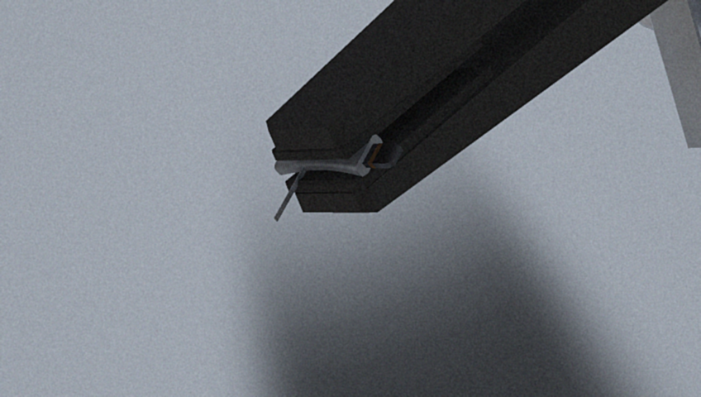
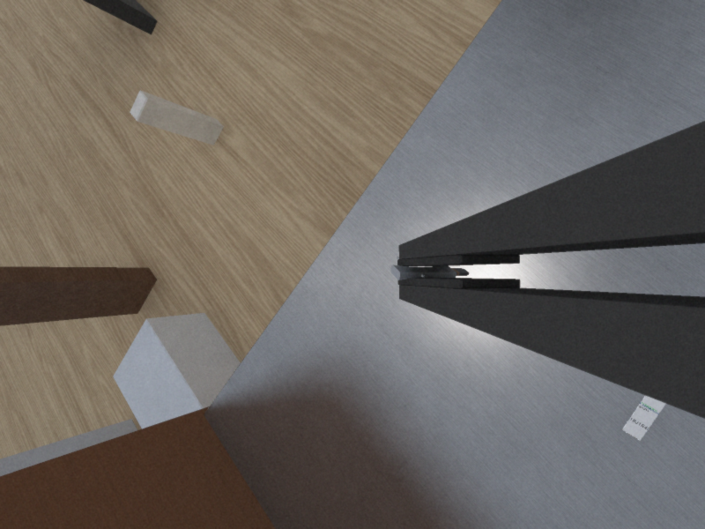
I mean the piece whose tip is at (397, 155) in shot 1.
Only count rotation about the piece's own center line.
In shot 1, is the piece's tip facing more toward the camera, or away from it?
toward

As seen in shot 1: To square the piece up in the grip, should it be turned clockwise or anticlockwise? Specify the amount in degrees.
clockwise, 22.8°
